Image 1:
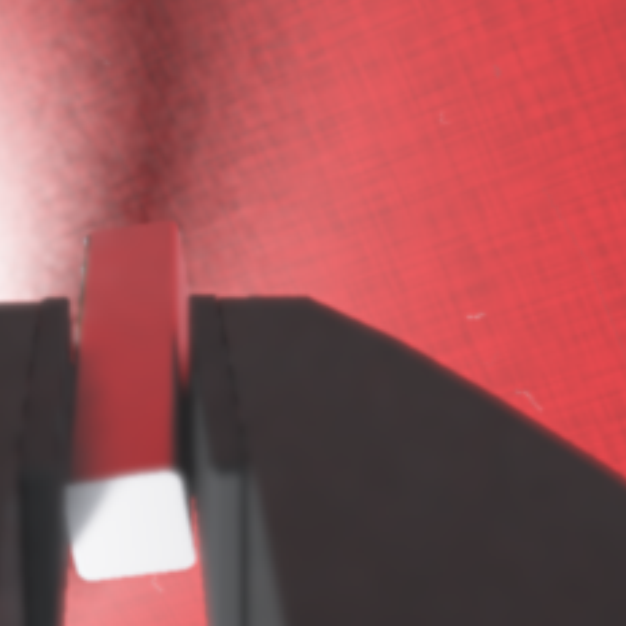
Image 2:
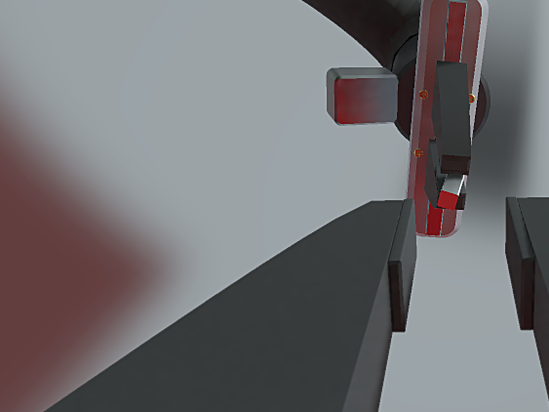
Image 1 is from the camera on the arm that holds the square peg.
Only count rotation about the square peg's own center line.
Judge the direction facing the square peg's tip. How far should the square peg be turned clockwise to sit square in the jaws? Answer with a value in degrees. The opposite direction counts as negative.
-8.9

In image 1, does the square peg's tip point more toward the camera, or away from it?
away

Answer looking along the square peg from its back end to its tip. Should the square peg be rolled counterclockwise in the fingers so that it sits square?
no

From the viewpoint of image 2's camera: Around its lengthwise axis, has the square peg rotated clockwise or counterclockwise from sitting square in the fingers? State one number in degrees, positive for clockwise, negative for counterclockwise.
8.9

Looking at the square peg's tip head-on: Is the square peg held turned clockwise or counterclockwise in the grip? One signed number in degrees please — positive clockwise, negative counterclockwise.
8.9
